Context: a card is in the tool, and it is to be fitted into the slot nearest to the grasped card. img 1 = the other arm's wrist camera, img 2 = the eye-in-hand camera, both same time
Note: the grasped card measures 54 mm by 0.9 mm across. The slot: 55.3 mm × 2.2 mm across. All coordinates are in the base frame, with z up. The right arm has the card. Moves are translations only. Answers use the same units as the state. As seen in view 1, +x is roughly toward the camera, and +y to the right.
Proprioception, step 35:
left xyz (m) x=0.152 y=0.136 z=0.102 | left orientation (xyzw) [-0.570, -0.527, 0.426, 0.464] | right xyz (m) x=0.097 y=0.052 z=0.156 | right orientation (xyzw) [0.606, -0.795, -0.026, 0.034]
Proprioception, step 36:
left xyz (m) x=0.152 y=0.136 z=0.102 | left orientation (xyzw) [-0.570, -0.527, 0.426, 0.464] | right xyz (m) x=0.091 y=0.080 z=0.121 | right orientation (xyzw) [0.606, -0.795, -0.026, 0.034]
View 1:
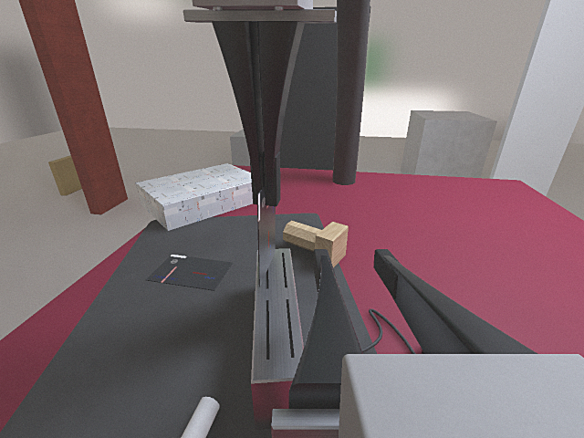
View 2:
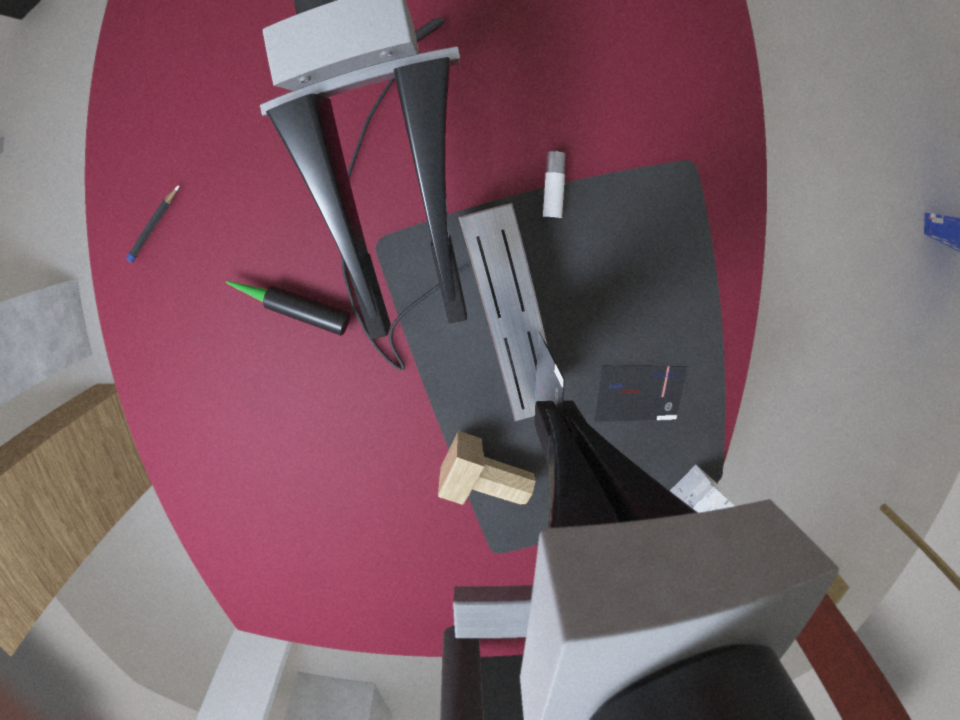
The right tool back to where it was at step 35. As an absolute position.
x=0.097 y=0.052 z=0.156
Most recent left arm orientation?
[-0.570, -0.527, 0.426, 0.464]
